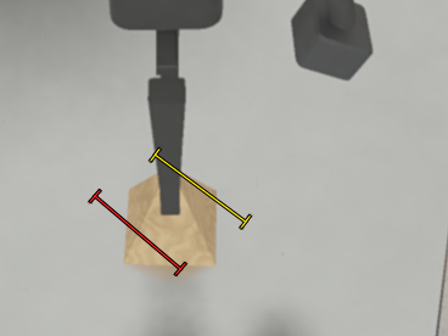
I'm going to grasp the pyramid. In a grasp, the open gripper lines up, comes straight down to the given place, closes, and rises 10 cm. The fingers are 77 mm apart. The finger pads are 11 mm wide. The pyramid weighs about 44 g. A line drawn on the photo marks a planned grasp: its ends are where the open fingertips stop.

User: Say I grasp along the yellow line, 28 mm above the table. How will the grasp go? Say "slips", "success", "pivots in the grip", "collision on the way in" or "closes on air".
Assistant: slips
